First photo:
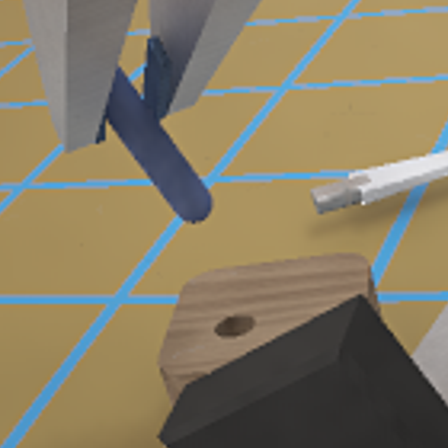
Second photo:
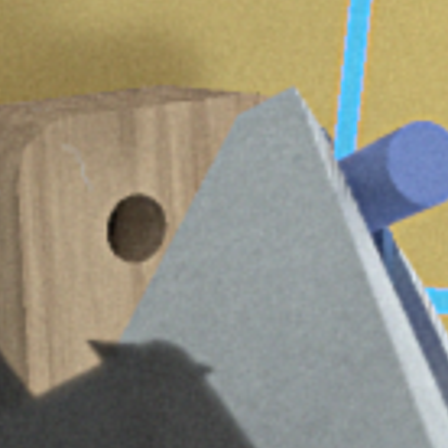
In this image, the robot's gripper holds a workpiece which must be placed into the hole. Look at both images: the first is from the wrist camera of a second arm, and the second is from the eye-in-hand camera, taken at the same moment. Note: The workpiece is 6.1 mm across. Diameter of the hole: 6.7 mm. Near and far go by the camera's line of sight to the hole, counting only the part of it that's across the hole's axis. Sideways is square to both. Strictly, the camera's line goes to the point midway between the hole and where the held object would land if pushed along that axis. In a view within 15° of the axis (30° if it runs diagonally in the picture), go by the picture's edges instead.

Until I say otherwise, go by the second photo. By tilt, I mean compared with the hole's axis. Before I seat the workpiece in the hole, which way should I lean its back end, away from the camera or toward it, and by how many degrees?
Away from the camera, by 15.8 degrees.

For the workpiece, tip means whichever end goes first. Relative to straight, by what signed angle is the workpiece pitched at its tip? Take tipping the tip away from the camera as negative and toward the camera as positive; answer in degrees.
-15.8°

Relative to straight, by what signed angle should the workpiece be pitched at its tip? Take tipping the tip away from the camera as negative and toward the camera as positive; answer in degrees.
+15.8°

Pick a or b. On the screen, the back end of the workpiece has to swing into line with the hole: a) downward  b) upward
a

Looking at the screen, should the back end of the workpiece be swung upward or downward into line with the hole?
downward

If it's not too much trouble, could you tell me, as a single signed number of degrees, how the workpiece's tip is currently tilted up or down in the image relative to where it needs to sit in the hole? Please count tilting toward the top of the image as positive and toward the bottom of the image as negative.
-12.9°
